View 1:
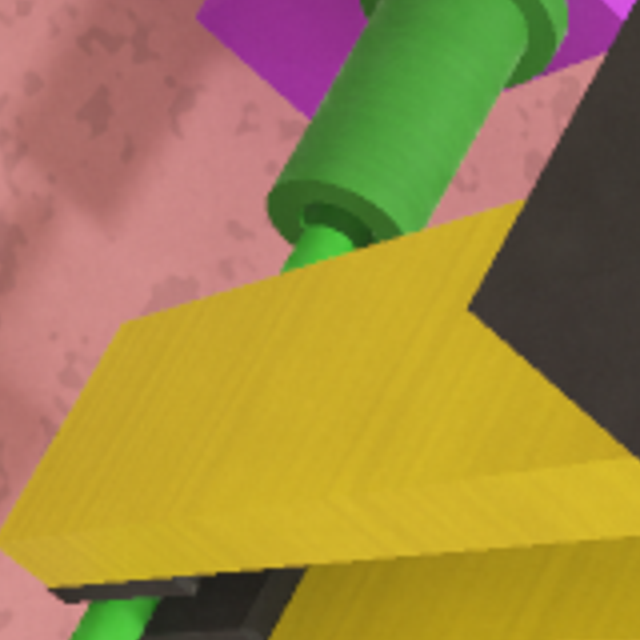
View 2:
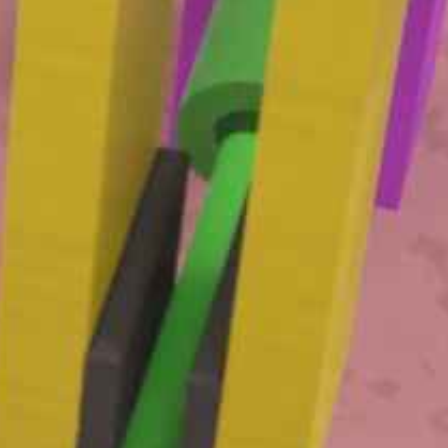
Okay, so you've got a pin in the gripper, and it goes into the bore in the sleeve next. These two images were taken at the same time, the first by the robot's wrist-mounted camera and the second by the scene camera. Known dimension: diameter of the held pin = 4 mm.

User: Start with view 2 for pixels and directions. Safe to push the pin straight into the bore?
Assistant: Yes. It's lined up and straight, so guide it straight in.
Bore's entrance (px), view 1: (336, 229)
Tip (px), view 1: (328, 243)
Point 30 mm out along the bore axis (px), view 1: (137, 578)
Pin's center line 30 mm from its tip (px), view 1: (129, 593)
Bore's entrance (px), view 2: (253, 142)
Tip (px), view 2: (250, 155)
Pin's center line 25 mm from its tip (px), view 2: (164, 423)
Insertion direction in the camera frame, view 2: [0.29, -0.61, 0.73]
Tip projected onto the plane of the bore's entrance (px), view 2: (254, 143)
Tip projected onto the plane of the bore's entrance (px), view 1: (336, 229)
